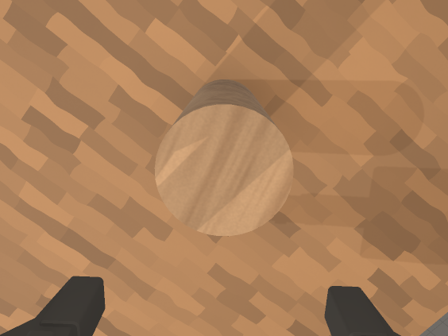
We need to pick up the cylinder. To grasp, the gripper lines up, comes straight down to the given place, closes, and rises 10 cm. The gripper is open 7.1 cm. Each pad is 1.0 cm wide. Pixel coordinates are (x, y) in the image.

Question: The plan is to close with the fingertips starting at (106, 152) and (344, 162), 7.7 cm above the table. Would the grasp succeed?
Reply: Yes
